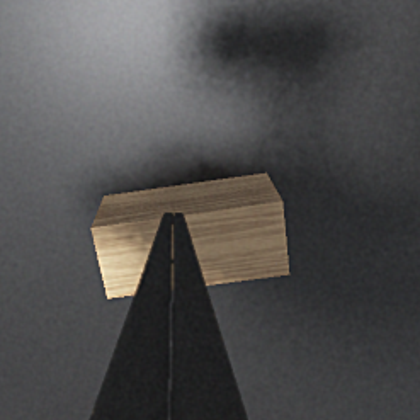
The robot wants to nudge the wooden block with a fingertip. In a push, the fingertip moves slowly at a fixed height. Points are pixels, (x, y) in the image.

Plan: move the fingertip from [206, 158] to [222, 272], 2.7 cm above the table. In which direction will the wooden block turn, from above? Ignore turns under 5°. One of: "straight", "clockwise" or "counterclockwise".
clockwise
